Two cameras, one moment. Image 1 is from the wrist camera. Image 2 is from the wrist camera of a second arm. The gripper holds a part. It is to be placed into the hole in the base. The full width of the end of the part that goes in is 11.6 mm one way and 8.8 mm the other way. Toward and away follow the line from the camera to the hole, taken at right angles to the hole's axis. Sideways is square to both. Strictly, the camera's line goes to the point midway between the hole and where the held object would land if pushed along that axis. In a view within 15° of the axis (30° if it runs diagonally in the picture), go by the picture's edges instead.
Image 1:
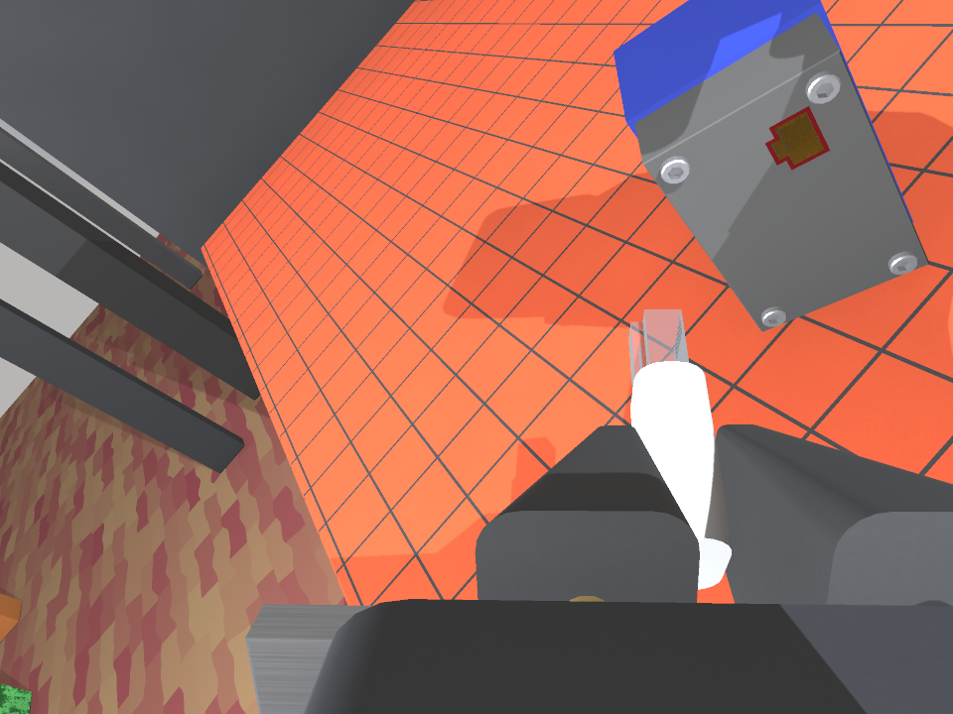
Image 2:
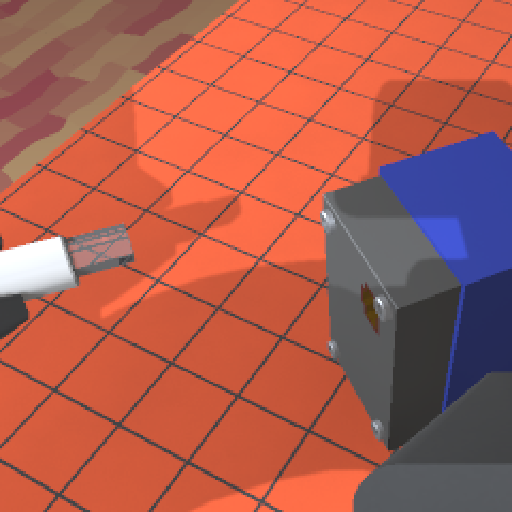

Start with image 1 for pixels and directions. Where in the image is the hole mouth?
[799, 139]

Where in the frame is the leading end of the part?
[659, 330]

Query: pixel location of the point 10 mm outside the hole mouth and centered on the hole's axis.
[811, 164]

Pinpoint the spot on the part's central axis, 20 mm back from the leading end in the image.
[668, 414]

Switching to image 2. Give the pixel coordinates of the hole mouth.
[371, 308]

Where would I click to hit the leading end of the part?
[130, 245]

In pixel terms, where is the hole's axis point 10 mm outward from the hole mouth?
[337, 321]

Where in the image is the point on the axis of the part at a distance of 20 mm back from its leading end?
[51, 266]

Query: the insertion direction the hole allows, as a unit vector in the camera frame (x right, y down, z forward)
[0.90, -0.33, 0.28]

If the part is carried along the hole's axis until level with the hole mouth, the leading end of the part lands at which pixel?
[318, 186]

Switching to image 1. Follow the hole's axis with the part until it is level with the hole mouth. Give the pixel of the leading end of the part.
[630, 168]

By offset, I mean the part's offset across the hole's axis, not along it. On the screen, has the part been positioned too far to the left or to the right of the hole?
It has been positioned too far to the left.

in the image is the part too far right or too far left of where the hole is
too far left

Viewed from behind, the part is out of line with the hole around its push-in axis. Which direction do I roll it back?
Counterclockwise

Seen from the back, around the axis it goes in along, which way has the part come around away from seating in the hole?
Clockwise

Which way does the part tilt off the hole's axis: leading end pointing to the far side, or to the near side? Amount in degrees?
1 degree to the far side

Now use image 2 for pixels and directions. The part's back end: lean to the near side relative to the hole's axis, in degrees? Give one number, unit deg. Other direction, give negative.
0

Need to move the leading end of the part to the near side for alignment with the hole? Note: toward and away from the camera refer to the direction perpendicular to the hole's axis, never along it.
Yes

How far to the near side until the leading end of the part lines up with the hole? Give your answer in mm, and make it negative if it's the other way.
10.3
